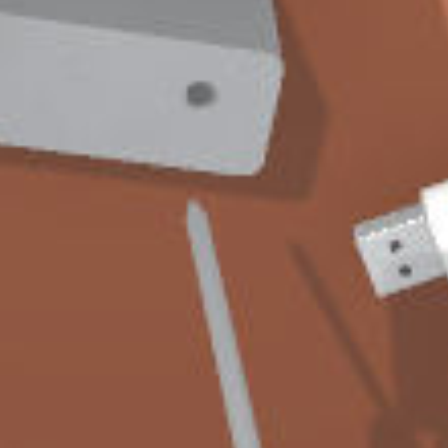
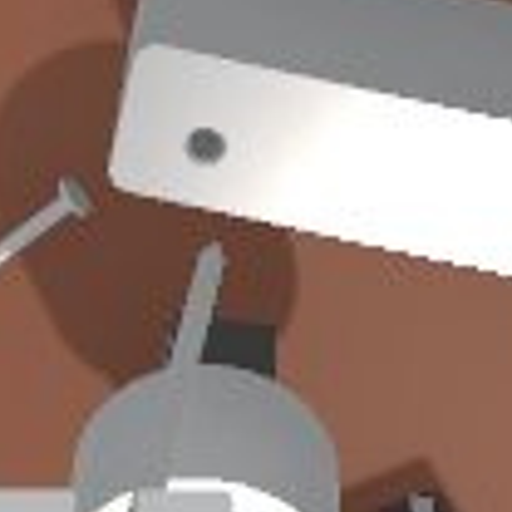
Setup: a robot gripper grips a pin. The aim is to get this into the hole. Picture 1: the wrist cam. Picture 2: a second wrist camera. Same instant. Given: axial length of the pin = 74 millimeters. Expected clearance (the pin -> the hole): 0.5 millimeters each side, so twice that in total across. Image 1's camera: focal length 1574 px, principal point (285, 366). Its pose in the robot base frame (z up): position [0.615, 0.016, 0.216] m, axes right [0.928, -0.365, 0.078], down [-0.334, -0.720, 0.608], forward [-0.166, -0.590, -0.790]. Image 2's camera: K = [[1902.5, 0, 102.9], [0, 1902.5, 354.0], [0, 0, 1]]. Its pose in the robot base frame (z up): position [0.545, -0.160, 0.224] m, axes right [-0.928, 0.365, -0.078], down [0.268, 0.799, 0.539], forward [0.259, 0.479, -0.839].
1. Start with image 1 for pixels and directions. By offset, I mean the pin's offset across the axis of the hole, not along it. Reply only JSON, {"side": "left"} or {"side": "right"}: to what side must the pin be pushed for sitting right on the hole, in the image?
{"side": "right"}

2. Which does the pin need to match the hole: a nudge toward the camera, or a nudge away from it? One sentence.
It needs a nudge toward the camera.

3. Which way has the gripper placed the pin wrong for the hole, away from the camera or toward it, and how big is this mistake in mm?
Away from the camera, 0.9 mm.
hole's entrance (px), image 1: (200, 97)
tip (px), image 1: (192, 199)
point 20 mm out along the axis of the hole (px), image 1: (206, 177)
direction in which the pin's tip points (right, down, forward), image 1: [-0.17, -0.64, 0.75]
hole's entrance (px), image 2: (205, 147)
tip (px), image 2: (216, 243)
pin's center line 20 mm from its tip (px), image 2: (189, 341)
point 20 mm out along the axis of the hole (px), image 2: (198, 235)
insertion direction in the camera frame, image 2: [0.08, -0.54, 0.84]
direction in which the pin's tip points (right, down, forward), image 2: [0.17, -0.49, 0.86]
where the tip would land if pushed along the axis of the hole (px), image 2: (222, 139)
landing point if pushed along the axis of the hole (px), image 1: (186, 104)

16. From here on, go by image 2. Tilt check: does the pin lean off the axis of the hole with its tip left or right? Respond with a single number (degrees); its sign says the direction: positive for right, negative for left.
5

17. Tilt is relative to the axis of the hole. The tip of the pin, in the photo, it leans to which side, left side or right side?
right
